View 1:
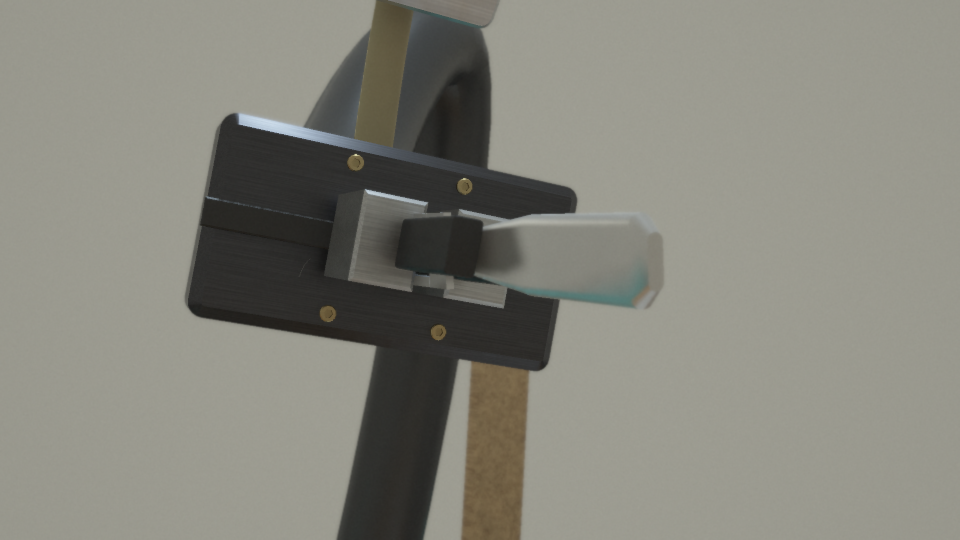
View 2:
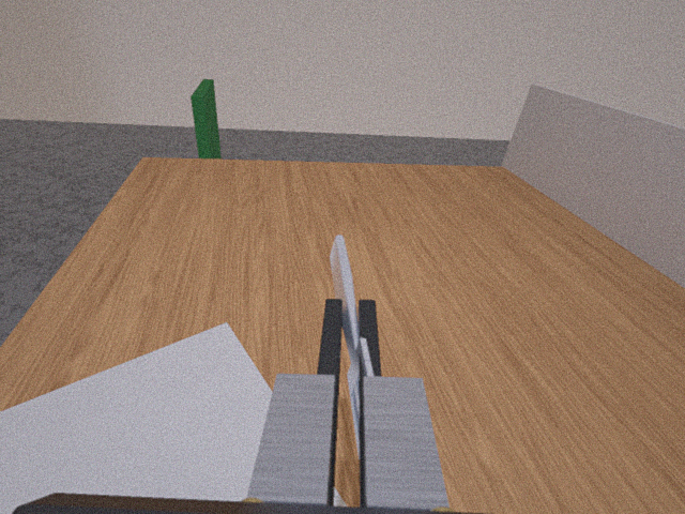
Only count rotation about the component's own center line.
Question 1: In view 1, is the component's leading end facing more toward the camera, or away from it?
Toward

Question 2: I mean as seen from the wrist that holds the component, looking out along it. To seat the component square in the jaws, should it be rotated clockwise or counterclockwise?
Counterclockwise

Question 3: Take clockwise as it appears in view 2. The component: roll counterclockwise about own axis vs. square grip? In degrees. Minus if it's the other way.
-13
